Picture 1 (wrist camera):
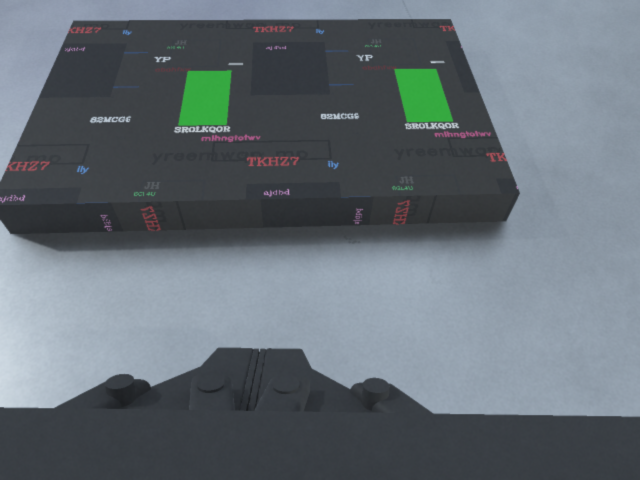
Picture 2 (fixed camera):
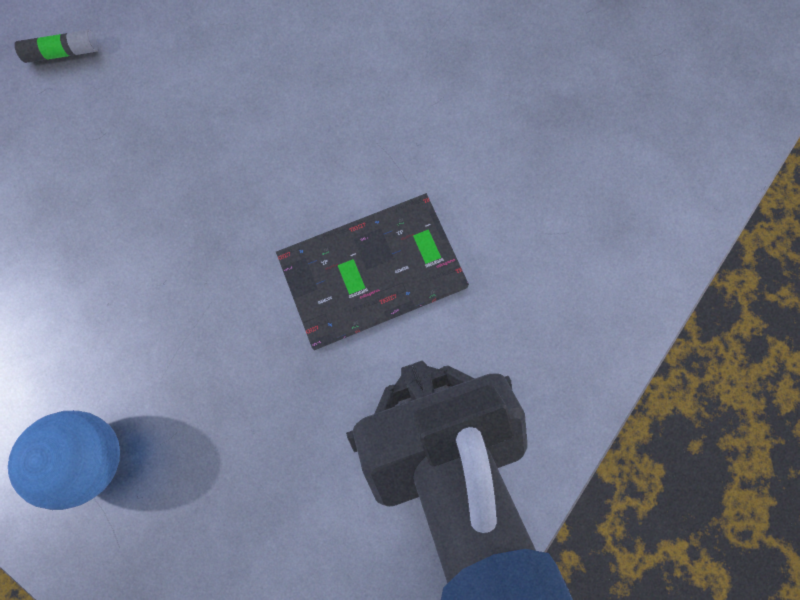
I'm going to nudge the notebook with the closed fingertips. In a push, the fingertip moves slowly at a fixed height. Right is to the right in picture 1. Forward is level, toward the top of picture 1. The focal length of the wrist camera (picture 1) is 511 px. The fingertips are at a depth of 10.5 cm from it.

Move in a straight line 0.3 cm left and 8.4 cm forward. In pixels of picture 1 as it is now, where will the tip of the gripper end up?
[268, 111]

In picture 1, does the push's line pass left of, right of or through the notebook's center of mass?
Through it

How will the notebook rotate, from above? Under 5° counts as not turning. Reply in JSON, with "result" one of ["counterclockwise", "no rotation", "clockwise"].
{"result": "no rotation"}

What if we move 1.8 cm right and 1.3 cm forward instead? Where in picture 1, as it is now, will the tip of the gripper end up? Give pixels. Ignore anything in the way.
[347, 317]

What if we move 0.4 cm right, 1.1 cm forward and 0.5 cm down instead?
[283, 334]

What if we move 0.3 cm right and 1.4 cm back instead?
[271, 446]
